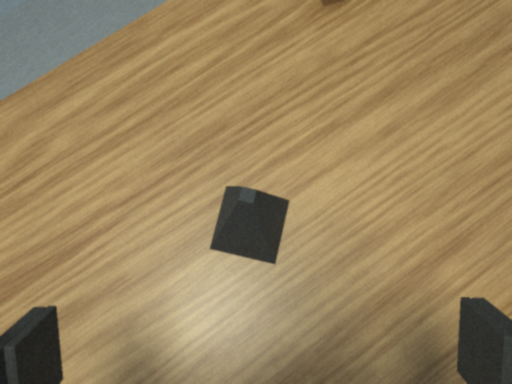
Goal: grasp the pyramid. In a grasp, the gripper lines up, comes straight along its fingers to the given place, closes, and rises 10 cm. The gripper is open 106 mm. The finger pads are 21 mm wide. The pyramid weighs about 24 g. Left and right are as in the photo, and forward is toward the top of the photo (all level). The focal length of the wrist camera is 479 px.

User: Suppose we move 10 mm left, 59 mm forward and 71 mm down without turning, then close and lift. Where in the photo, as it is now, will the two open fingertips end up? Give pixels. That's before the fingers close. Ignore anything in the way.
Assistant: [116, 198] and [355, 193]

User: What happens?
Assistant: It's held firmly, and lifts cleanly.
